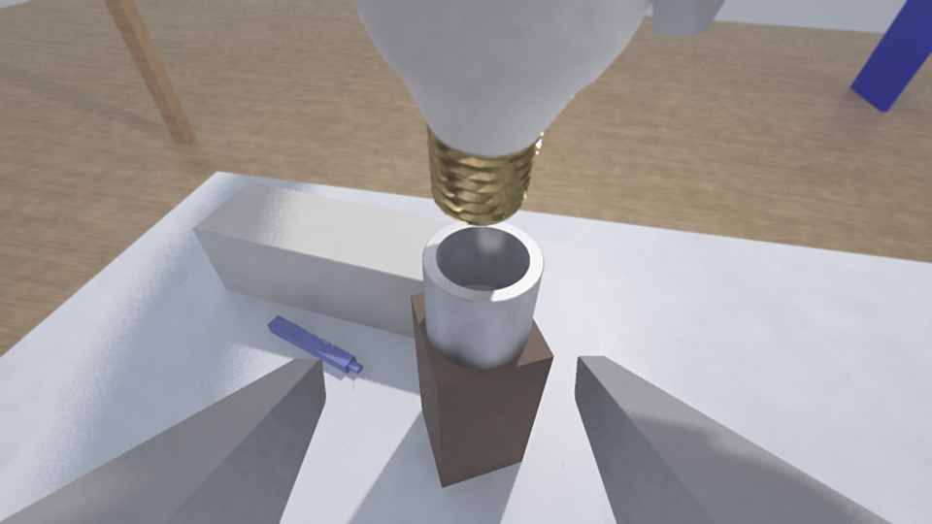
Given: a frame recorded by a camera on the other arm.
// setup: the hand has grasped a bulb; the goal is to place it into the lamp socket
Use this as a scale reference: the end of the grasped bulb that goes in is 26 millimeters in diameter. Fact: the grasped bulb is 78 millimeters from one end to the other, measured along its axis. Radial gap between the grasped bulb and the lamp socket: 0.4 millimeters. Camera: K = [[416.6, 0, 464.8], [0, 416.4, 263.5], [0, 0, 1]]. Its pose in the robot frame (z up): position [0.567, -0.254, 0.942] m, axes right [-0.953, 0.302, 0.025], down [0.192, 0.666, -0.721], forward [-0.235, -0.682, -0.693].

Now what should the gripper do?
Tilt the bulb's rear end 17° to the far side, pivoting on its lower end. Move the bulb 2.4 mm right and 7.6 mm to the near side. Then slide it straight in.

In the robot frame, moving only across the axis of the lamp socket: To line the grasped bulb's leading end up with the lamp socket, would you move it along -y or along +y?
+y

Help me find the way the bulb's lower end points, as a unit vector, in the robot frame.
[-0.08, -0.28, -0.96]

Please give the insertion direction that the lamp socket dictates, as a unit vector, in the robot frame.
[0.00, 0.00, -1.00]
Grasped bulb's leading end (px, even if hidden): (478, 188)
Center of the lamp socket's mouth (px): (483, 256)
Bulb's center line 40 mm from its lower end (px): (492, 48)
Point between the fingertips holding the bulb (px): (506, 11)
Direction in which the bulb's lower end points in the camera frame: [-0.03, 0.49, 0.87]
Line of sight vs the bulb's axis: 39°
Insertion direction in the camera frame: [-0.03, 0.72, 0.69]
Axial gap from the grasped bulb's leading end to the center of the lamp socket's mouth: 17.2 mm
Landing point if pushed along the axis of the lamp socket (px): (475, 238)
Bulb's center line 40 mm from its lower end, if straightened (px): (488, 19)
